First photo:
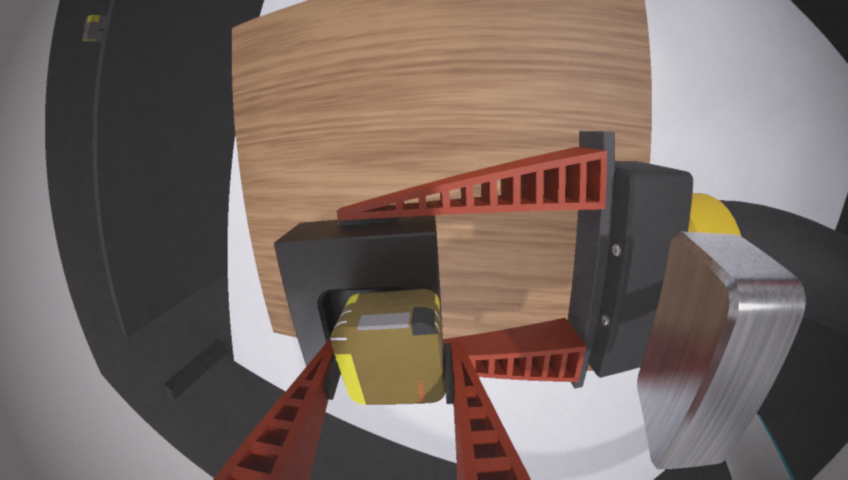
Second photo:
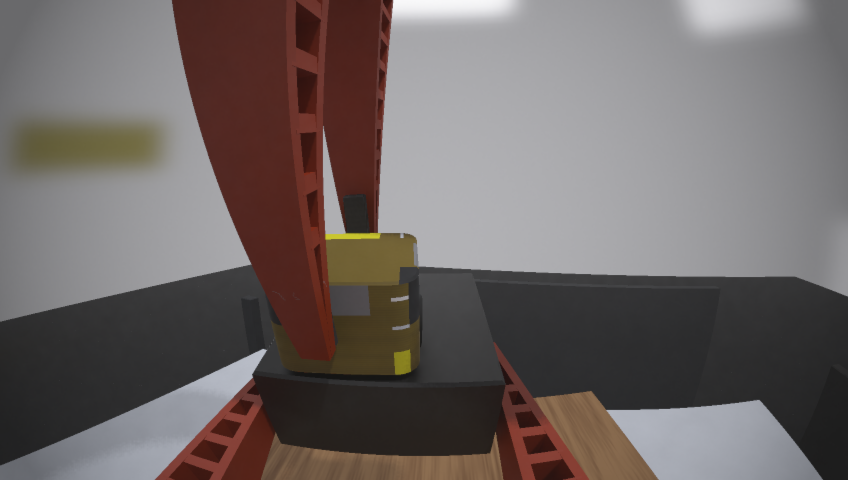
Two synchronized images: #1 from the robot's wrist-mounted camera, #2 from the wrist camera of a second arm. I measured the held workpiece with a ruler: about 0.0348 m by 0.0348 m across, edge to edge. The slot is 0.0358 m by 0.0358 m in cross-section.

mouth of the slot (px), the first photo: [369, 331]
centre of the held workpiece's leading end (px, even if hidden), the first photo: [397, 330]
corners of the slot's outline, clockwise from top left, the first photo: [318, 293], [410, 289], [418, 364], [335, 365]
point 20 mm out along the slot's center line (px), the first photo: [361, 362]
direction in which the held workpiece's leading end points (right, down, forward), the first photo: [0.04, -0.31, 0.95]
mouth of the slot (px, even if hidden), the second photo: [358, 317]
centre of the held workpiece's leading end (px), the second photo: [355, 334]
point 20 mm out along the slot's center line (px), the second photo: [352, 256]
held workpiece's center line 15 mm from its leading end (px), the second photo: [349, 285]
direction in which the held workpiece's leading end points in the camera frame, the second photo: [0.00, 0.95, 0.30]
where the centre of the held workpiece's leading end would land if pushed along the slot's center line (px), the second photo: [355, 339]
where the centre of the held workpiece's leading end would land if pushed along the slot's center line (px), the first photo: [397, 328]

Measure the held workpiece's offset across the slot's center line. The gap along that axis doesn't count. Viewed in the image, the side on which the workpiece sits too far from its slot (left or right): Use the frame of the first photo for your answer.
Right

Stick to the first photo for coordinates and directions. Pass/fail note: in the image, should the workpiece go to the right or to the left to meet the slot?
To the left

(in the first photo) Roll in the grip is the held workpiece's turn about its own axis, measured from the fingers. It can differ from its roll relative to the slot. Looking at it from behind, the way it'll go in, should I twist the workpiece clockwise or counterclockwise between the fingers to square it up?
clockwise

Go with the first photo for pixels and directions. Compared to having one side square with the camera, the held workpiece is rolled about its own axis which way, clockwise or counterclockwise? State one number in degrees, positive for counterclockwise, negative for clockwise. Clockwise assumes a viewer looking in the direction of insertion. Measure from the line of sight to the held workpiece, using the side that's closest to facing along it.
+18

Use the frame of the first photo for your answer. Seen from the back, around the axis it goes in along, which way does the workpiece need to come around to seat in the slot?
Clockwise

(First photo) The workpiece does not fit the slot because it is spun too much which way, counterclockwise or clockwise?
counterclockwise

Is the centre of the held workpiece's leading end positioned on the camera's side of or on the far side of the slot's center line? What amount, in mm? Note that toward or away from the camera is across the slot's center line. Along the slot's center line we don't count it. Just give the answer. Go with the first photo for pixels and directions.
4.5 mm to the camera's side
